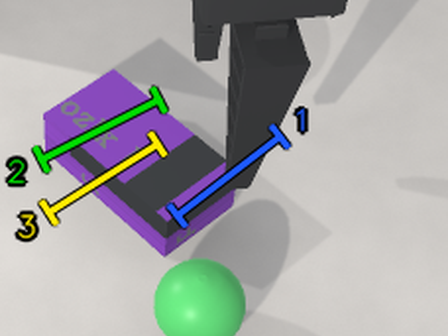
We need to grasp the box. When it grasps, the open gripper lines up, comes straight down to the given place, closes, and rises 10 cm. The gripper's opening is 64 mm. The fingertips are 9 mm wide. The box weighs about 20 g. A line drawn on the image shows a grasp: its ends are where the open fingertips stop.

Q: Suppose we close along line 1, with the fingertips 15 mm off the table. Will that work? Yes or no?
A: No
